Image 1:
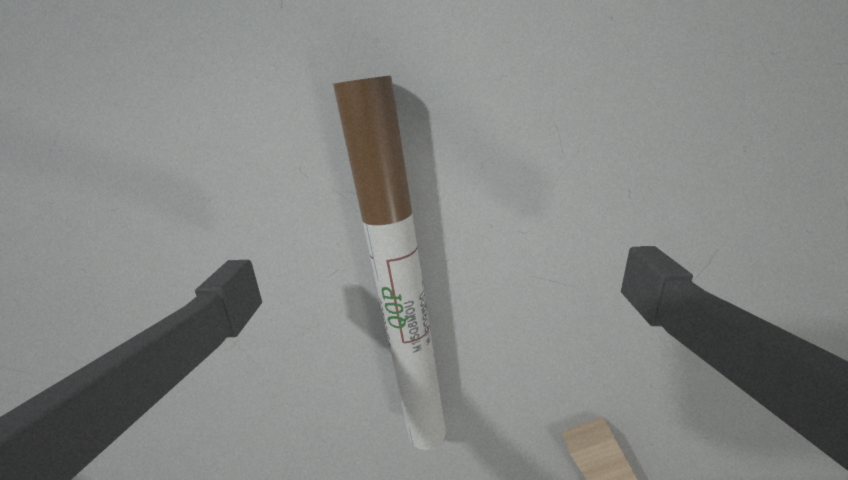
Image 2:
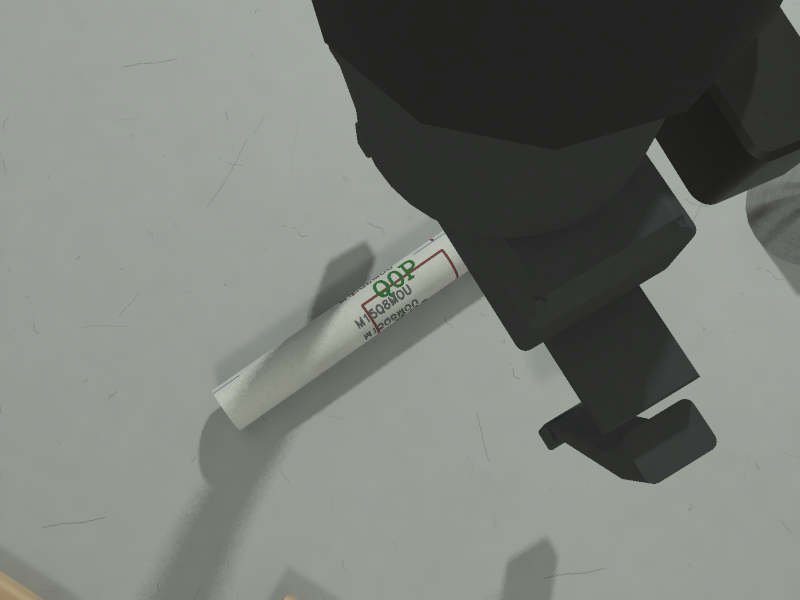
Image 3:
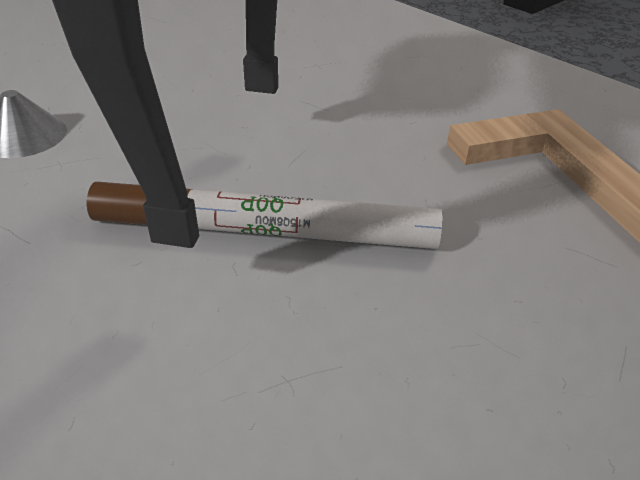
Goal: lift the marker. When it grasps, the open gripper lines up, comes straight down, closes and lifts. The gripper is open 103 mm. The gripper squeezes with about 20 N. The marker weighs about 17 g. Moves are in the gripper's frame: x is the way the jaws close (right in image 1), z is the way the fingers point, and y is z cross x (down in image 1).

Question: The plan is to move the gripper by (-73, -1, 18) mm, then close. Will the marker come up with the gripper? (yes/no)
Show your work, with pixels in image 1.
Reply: Open fingertips: (69, 257) and (372, 246)
Their height above the table: 9 mm
Way in: a finger hits the marker at (386, 234).
Answer: no
